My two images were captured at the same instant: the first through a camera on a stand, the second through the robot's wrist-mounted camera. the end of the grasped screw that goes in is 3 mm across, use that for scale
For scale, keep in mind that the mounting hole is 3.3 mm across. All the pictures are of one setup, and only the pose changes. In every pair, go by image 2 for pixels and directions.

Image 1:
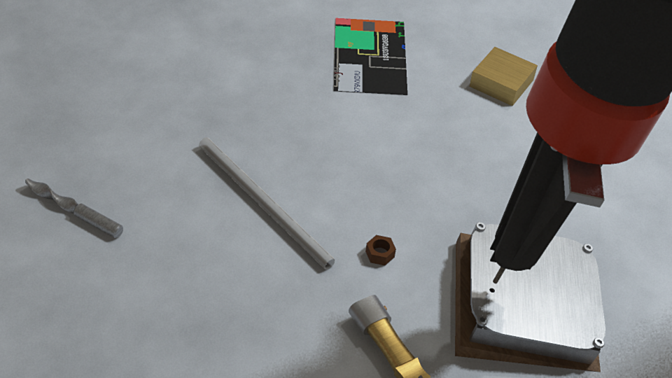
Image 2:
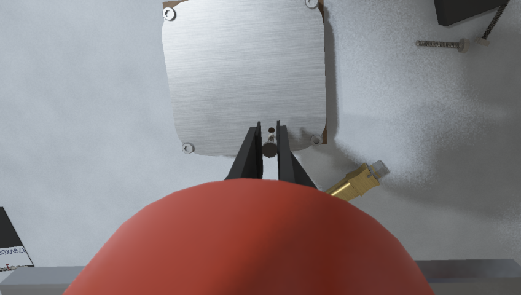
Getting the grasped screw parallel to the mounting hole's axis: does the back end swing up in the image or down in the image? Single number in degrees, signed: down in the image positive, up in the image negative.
1
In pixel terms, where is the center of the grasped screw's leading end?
[271, 136]
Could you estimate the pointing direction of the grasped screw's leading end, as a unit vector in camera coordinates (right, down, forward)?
[0.06, -0.27, 0.96]

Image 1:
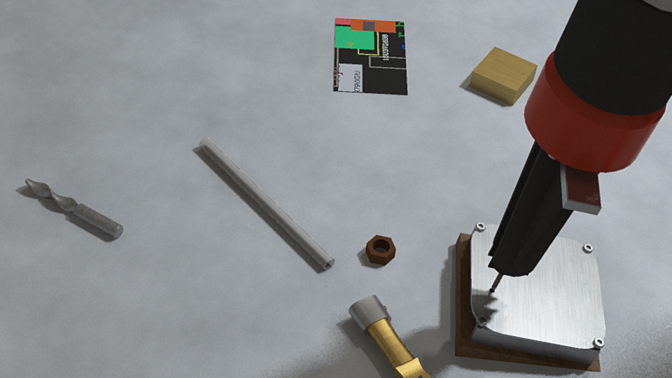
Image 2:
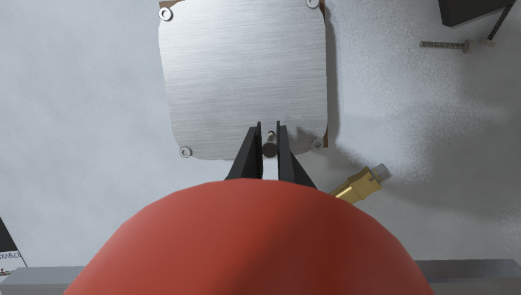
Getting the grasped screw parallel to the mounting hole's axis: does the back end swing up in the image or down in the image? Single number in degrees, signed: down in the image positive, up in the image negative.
0
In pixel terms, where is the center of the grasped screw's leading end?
[271, 135]
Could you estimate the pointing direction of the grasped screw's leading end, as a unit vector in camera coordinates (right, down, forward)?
[0.05, -0.29, 0.96]

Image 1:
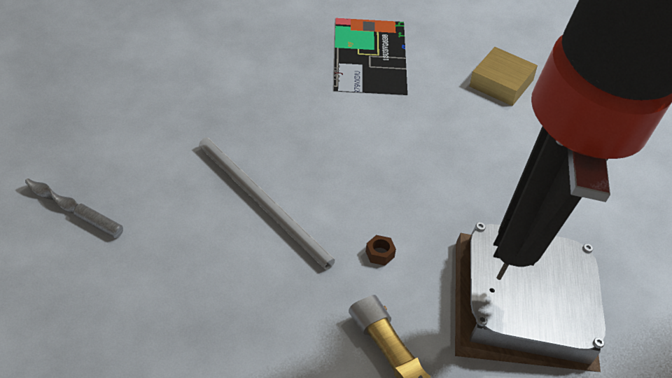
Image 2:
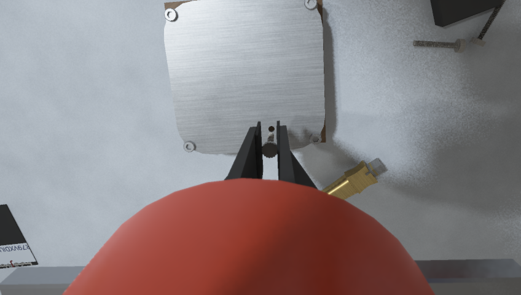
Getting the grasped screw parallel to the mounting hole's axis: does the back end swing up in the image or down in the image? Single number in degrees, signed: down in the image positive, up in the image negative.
0
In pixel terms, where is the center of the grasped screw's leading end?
[271, 134]
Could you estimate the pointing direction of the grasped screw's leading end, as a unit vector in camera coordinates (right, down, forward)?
[0.05, -0.29, 0.95]

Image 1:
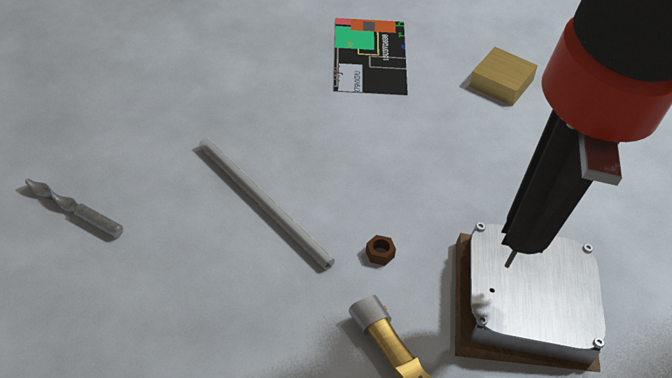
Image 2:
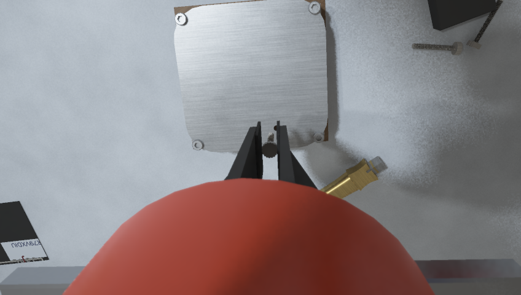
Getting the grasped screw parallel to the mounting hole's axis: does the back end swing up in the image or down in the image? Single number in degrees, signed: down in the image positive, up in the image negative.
0
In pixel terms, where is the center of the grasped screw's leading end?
[271, 134]
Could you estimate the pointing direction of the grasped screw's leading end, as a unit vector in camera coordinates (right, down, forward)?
[0.05, -0.29, 0.95]

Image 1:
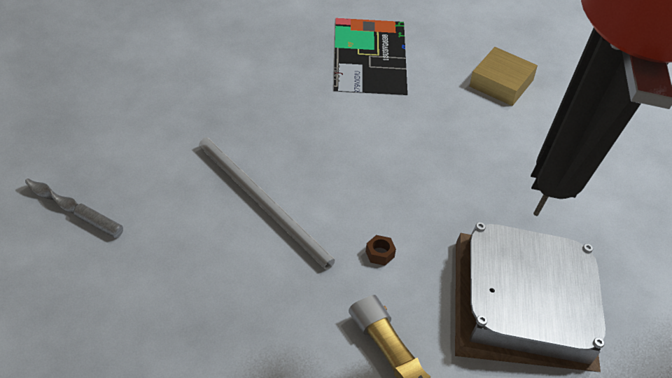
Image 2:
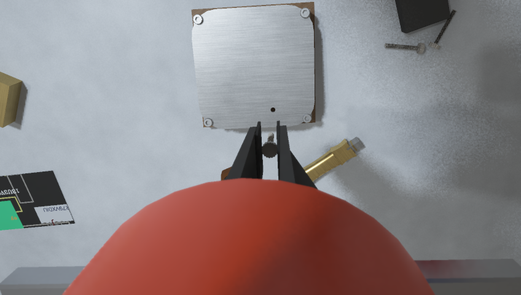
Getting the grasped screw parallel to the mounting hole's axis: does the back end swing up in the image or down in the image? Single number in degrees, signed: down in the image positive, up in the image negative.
0
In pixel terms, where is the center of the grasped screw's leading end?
[271, 134]
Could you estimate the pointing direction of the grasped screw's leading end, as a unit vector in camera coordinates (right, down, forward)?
[0.05, -0.29, 0.95]
